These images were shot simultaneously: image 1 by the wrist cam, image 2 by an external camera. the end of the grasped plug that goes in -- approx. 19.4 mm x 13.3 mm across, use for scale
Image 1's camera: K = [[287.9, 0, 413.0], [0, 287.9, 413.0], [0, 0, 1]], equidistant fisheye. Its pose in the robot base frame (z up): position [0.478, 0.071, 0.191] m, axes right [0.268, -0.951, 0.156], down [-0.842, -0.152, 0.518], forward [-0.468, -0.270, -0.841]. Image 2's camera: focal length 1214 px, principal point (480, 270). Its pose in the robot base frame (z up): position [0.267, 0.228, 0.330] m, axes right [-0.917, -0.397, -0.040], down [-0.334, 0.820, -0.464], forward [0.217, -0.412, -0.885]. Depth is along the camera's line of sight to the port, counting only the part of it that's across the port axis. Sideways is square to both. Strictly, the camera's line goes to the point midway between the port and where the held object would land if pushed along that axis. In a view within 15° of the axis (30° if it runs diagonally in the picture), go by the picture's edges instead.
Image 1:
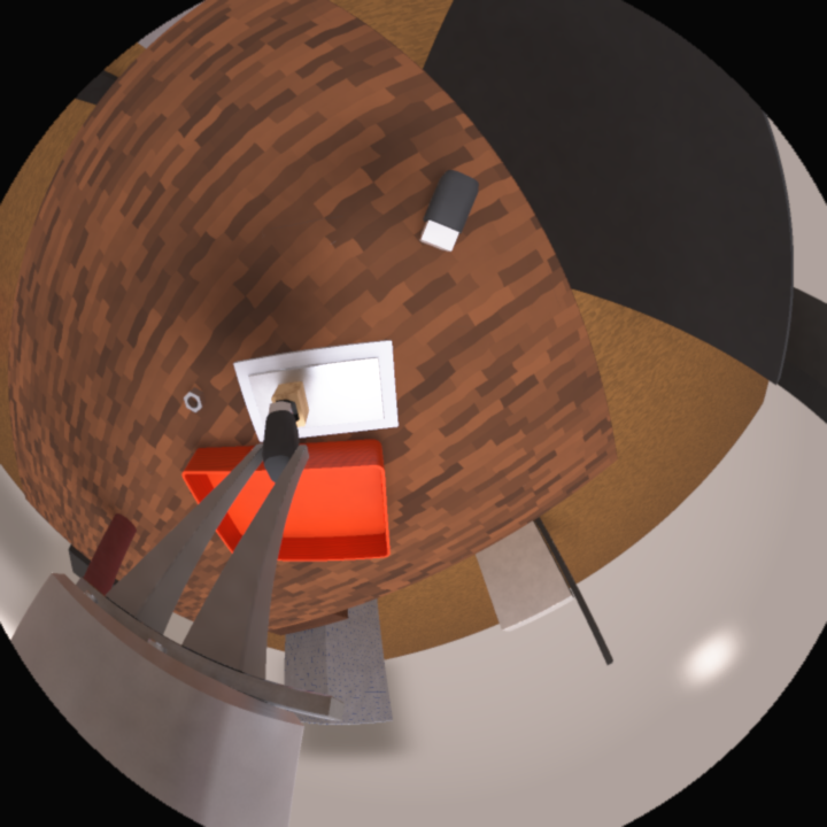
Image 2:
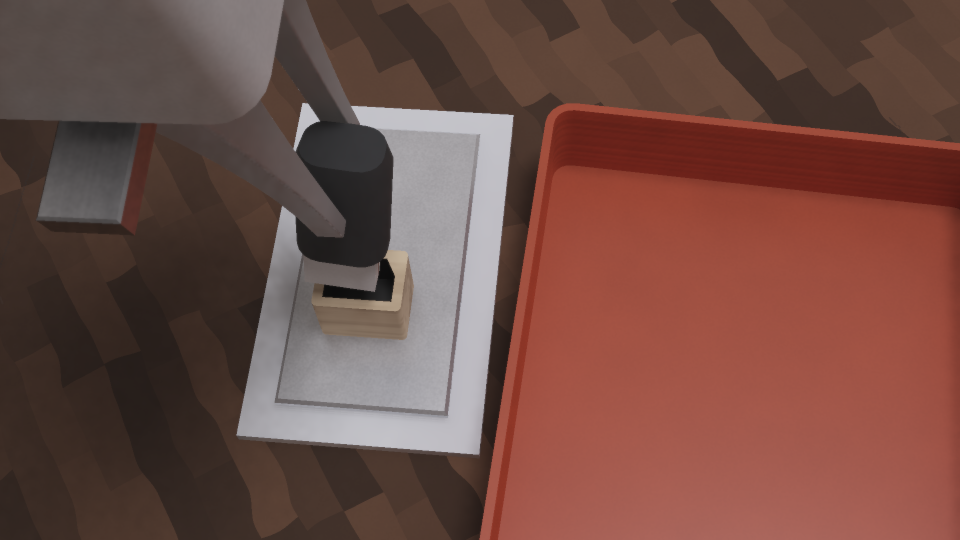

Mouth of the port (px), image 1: (288, 412)
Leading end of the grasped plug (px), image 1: (283, 413)
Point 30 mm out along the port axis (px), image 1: (277, 438)
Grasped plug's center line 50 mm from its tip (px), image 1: (281, 470)
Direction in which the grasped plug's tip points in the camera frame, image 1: [-0.32, -0.58, 0.75]
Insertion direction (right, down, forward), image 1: [-0.16, -0.52, 0.84]
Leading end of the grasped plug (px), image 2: (344, 268)
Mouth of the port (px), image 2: (360, 278)
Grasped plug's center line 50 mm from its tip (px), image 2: (343, 146)
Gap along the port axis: 7.4 mm
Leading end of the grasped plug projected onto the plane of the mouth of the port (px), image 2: (347, 280)
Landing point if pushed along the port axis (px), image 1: (285, 407)
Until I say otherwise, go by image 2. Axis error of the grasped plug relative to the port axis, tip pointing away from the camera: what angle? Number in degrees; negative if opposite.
-7
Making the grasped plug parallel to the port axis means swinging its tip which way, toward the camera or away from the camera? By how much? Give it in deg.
Away, 7°
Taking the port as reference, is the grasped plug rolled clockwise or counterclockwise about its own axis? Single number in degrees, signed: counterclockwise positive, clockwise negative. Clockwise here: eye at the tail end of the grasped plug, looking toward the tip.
-1
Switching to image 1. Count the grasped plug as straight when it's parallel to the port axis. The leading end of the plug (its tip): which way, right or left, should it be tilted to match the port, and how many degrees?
Right, 12°
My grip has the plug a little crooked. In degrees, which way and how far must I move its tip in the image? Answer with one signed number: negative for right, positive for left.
-12°
